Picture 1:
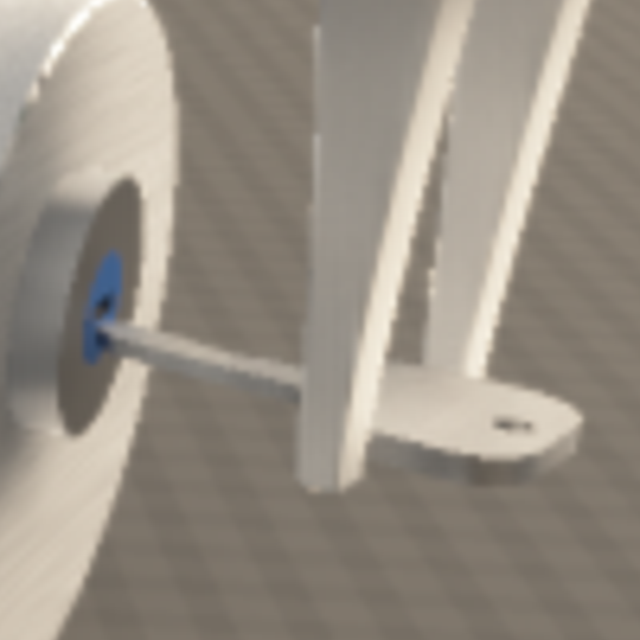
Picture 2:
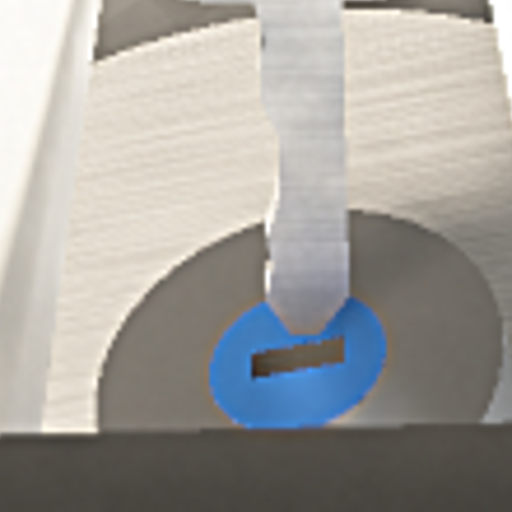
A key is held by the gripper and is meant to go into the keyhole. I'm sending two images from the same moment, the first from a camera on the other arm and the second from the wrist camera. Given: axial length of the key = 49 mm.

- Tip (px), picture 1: [100, 333]
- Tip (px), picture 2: [304, 324]
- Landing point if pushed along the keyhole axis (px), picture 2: [305, 327]
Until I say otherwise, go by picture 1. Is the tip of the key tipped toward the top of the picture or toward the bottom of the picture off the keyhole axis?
Up
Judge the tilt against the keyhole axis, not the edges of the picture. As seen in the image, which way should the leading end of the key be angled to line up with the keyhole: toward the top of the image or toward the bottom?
bottom
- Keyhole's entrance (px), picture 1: [102, 307]
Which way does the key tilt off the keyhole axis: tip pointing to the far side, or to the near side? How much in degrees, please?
10.1 degrees to the far side
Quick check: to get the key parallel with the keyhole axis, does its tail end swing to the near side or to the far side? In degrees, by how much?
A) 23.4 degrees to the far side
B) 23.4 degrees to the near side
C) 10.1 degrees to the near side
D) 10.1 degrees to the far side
D
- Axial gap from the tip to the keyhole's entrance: 0.3 mm
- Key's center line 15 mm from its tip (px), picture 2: [298, 135]
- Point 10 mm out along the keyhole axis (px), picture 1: [195, 326]
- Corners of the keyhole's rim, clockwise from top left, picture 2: [250, 353], [343, 336], [345, 362], [250, 379]
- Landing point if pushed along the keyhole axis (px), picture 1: [97, 332]
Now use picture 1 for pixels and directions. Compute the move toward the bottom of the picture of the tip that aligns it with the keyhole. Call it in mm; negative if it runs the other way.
-2.6
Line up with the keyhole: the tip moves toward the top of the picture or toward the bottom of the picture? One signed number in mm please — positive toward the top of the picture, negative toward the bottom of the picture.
2.6
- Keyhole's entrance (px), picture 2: [297, 358]
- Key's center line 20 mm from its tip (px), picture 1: [276, 378]
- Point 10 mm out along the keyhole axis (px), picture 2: [265, 234]
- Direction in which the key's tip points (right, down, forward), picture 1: [-0.80, -0.28, 0.53]
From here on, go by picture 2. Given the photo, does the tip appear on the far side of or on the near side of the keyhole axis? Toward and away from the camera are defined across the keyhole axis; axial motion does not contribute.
Far side
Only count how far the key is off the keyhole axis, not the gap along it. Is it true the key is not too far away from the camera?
No
